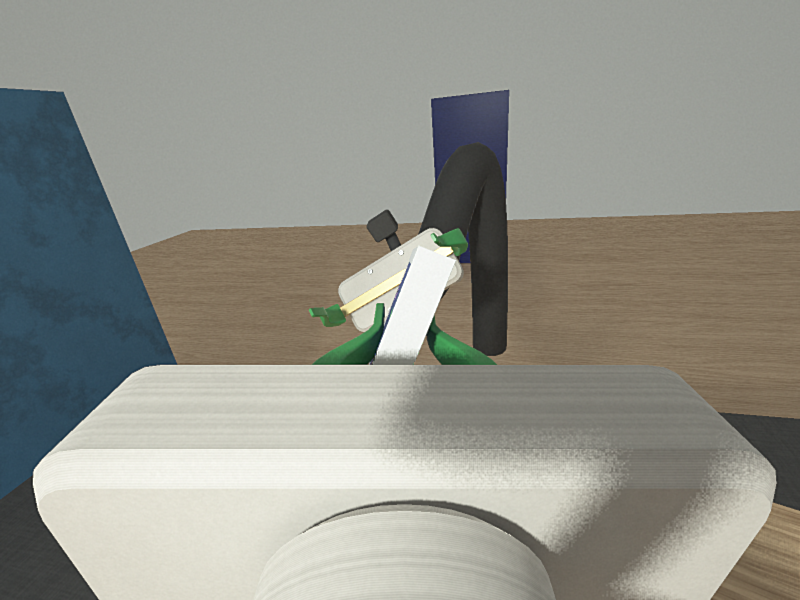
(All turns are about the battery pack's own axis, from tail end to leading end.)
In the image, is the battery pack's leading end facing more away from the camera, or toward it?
Away

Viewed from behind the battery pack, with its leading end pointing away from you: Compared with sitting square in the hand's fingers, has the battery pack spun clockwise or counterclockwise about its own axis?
Clockwise
